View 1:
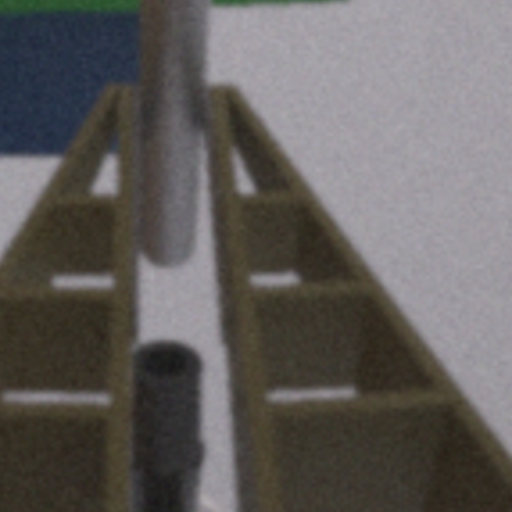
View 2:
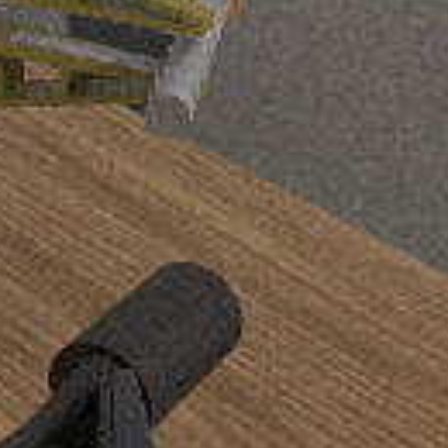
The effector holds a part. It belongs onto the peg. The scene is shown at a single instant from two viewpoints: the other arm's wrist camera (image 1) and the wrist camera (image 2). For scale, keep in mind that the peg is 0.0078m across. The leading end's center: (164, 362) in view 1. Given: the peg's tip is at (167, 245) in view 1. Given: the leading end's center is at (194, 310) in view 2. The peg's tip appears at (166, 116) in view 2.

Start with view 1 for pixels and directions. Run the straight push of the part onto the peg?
Not yet. Tilt the part's tail end 20 degrees away from the camera, pivoting on its leading end. Shift the part 13 mm towards the camera. Then slide it straight on.
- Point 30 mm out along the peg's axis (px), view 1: (164, 346)
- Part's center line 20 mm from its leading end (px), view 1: (164, 435)
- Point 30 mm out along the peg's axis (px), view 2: (135, 197)
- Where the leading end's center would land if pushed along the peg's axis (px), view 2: (245, 122)
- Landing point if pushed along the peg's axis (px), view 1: (171, 172)

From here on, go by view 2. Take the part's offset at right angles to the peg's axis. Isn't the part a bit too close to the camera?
Yes

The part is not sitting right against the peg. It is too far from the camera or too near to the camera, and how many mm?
Too near to the camera, by 3 mm.
